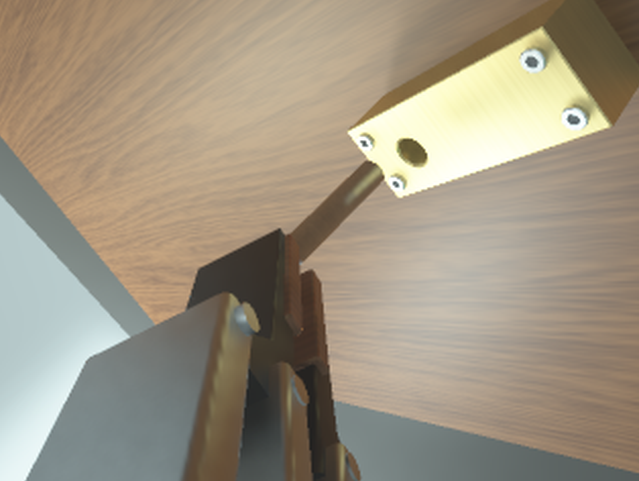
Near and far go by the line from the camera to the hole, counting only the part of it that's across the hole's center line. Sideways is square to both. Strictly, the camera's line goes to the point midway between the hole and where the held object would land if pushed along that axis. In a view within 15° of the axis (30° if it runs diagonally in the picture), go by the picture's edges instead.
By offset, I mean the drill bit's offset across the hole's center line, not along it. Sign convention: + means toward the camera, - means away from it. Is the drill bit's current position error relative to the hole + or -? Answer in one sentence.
The error is +.
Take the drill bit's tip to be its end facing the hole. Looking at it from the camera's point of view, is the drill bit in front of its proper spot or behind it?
front
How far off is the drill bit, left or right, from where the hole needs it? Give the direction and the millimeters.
4.3 mm left
